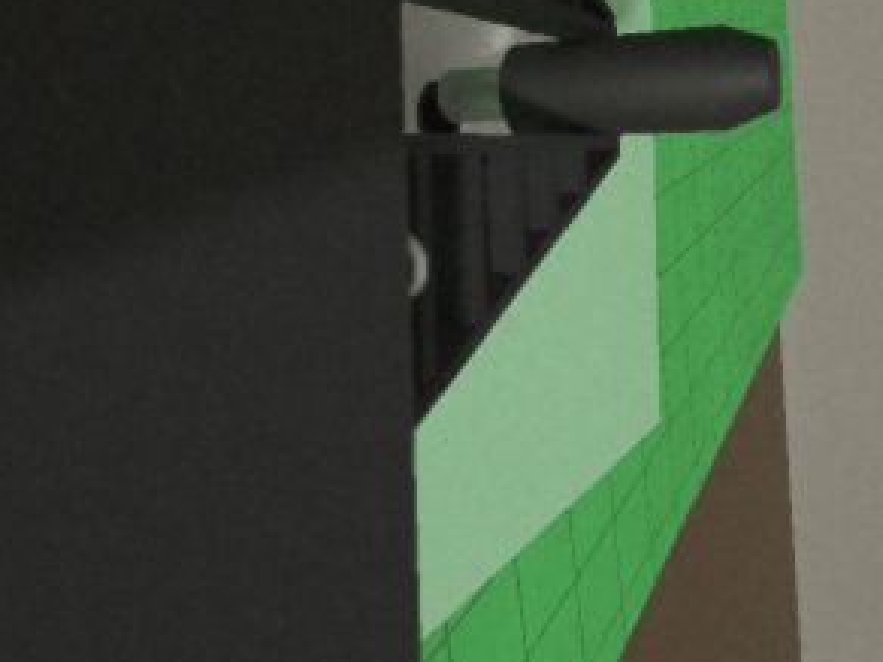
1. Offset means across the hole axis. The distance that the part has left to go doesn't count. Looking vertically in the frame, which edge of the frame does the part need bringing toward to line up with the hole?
The bottom edge
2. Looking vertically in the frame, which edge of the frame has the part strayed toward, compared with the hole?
The top edge
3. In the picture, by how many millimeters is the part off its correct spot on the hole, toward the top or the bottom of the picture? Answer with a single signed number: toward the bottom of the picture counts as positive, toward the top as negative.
-3 mm
